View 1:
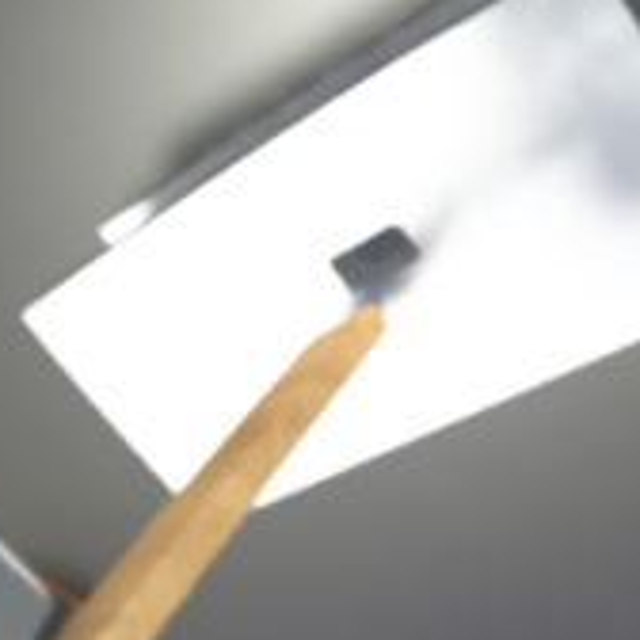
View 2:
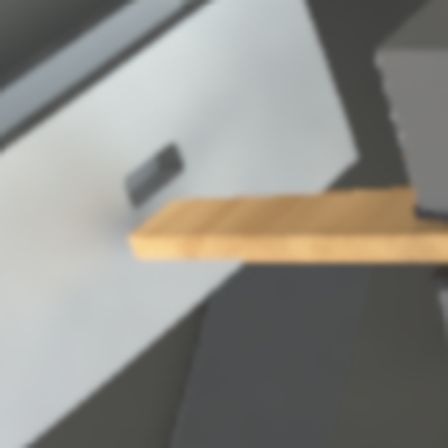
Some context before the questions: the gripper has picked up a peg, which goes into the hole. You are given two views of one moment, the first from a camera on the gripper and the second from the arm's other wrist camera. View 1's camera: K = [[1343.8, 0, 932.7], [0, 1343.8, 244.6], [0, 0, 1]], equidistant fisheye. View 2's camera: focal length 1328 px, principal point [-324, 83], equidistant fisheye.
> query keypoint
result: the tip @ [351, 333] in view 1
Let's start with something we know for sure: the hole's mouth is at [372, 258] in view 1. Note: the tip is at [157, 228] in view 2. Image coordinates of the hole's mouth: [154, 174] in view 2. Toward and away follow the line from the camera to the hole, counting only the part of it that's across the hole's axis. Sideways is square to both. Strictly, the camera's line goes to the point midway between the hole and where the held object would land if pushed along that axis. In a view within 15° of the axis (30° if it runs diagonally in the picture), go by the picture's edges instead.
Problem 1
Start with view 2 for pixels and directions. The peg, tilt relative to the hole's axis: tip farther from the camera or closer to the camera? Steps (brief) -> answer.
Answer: If it were straight, the peg would be seen about 43° from end-on
It's seen about 40° from end-on
Its back end leans 43 - 40 = 3° closer to the camera, so its tip points farther from the camera
So: Farther
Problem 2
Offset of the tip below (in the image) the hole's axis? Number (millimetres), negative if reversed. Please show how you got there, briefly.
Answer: Tip at [157, 228], hole at [154, 174]
Gap along the axis ≈ 2.8 mm
Pushed straight in, it lands at [139, 226]
Its miss has a component of 53.0 px down in the image
Scale that way ≈ 9.47 px/mm
Offset = 53.0 / 9.47 = 5.6 mm
So: 5.6
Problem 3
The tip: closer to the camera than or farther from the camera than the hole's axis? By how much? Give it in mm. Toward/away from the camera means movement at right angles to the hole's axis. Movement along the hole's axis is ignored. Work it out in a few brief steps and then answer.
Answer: View 2: tip at [157, 228], hole at [154, 174]
View 1: tip at [351, 333], hole at [372, 258]
Let g be the gap along the axis, d the offset away from view 2's camera, and s the offset downward in view 2
s ≈ 5.6 mm
In view 2 it looks 0.8 mm out along the axis: 0.67 g + 0.74 d - 0.02 s = 0.8
In view 1 it looks 5.9 mm out along the axis: 0.66 g - 0.42 d + 0.63 s = 5.9
Solving: g = 2.8 mm, d = -1.3 mm
So: Closer, 1.3 mm
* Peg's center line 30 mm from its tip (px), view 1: [160, 566]
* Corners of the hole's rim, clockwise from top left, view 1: [321, 260], [396, 218], [425, 256], [350, 296]
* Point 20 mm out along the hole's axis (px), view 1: [268, 415]
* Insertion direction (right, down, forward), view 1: [0.04, -0.53, 0.85]
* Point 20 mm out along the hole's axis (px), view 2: [294, 184]
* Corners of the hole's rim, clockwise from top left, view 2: [121, 180], [174, 138], [187, 169], [133, 212]
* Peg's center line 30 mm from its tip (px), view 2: [374, 225]
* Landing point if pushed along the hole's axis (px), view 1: [364, 313]
